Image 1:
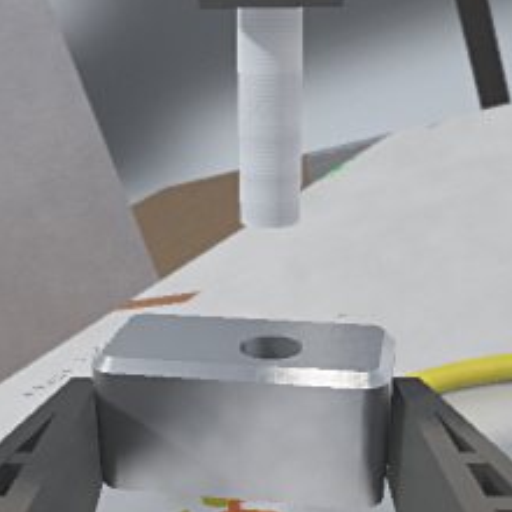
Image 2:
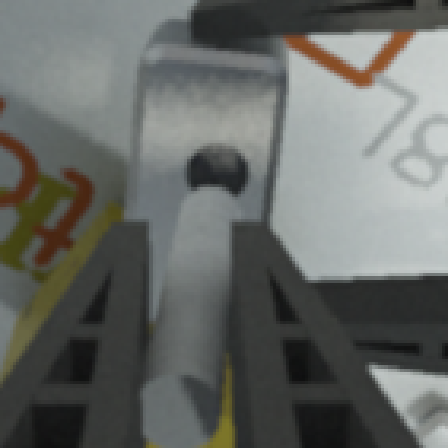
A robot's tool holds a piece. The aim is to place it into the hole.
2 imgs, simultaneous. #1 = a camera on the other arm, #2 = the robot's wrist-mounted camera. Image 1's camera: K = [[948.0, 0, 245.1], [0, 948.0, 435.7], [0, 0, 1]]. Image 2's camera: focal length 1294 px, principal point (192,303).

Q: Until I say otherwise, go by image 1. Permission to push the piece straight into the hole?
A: Yes. It's lined up and straight, so slide it straight in.
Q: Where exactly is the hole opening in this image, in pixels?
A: (271,347)
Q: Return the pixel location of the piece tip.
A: (270,220)
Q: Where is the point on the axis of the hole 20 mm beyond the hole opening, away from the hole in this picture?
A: (271,185)
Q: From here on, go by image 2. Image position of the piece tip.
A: (210,215)
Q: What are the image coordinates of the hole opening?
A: (217,173)
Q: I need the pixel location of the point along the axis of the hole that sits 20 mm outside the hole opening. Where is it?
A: (208,227)
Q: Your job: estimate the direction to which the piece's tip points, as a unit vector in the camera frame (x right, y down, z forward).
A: [0.07, -0.39, 0.92]
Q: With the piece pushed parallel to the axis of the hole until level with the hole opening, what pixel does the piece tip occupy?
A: (217,174)
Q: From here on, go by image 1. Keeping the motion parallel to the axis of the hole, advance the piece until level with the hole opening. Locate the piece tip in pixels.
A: (270,347)
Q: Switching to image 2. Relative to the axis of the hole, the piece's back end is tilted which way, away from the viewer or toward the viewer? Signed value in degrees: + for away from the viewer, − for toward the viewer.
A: 0
